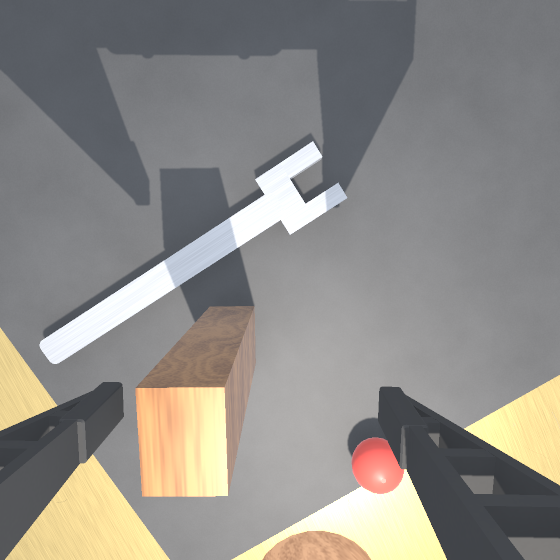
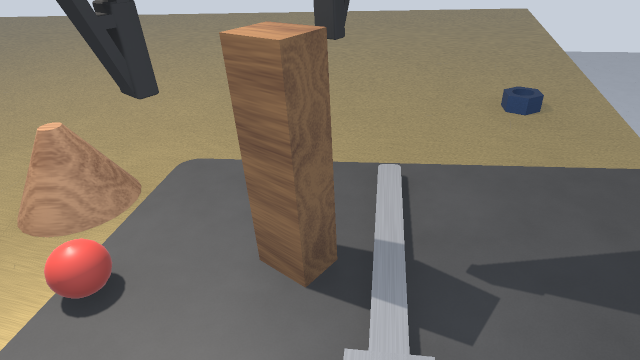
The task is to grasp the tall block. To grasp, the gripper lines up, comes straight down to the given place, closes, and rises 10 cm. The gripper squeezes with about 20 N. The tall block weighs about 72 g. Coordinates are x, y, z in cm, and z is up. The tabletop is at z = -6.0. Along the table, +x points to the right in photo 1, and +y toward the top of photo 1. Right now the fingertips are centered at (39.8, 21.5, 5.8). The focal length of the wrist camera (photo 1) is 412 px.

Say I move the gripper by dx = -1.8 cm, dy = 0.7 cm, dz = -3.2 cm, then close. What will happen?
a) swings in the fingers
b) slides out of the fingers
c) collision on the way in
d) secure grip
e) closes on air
d
